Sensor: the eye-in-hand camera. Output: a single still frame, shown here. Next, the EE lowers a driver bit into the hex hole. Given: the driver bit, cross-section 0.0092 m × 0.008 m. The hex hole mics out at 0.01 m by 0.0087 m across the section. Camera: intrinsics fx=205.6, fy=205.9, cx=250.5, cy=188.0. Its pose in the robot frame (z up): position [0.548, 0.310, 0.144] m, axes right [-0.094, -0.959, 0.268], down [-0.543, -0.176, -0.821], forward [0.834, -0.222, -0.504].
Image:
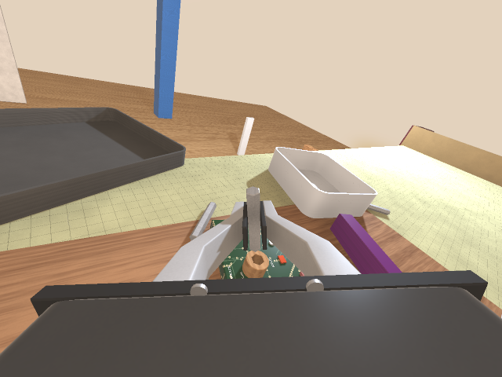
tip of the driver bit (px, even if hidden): [255, 247]
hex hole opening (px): [257, 259]
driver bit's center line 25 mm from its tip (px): [254, 224]
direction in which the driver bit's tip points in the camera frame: [0.04, 0.79, 0.61]
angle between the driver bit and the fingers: 71.7 degrees
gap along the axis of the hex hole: 8 mm
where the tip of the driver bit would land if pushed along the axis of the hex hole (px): [252, 254]

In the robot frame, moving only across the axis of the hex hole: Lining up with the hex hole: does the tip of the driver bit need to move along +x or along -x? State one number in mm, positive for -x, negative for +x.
+4

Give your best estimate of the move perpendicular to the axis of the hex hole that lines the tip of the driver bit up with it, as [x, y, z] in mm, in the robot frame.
[-4.4, -3.9, 0.0]

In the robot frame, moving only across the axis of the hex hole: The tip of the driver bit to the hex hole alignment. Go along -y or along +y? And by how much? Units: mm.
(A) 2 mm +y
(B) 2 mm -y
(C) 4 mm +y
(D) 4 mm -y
D

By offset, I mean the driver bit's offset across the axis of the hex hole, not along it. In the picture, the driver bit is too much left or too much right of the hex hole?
Too much left

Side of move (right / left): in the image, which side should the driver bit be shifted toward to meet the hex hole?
Right

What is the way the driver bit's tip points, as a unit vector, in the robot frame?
[0.08, -0.31, -0.95]

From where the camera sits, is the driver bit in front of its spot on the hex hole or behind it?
behind

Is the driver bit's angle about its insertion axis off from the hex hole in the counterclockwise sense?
No.

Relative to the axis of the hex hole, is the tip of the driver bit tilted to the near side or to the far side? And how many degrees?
11.9 degrees to the far side

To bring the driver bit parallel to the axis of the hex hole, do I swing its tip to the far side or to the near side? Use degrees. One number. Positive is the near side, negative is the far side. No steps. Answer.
+11.9

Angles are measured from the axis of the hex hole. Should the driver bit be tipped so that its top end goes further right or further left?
right

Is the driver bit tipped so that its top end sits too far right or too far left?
left

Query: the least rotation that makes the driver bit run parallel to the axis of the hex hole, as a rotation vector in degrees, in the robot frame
[18, 5, 0]
